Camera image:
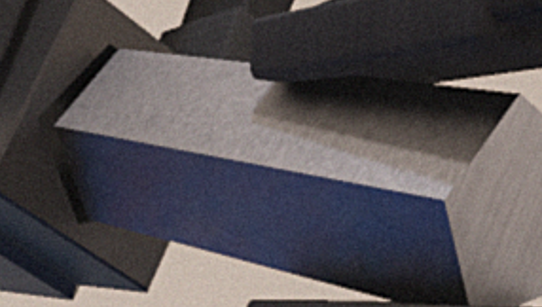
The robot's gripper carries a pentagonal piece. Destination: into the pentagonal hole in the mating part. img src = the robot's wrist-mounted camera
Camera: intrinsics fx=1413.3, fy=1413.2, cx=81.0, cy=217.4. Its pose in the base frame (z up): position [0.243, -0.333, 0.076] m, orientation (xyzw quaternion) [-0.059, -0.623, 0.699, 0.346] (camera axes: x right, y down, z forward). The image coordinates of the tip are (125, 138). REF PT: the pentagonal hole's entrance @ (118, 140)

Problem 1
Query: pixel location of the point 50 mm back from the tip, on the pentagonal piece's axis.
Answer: (505, 210)
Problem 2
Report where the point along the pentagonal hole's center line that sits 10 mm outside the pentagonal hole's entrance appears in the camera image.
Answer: (173, 137)
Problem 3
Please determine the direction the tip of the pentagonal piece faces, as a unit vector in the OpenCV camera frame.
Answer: [-0.60, -0.16, 0.78]
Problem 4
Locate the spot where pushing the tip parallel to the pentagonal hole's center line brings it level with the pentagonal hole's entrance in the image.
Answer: (117, 138)
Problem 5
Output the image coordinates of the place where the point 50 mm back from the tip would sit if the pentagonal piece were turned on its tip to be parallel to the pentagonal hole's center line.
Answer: (485, 123)
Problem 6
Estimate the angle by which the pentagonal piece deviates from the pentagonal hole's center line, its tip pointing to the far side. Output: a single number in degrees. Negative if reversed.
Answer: -3
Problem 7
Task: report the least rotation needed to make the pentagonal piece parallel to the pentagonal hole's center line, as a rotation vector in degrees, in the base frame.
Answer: [6, 0, -7]
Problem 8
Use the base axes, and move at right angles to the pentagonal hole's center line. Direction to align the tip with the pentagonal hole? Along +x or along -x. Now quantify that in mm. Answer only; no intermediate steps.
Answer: -x, 0.2 mm
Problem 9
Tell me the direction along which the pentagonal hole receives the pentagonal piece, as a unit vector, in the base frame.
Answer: [0.00, -1.00, 0.01]
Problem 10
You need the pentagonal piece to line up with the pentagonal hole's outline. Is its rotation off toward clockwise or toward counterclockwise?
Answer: It's off toward counterclockwise.
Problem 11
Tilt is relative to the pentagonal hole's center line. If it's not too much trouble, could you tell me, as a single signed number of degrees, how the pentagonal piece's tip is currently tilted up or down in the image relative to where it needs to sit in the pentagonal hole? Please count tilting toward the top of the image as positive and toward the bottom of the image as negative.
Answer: +8°
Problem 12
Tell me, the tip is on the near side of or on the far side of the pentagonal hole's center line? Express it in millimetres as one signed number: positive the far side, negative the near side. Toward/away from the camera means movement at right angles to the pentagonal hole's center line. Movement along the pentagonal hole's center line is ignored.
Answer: -0.1
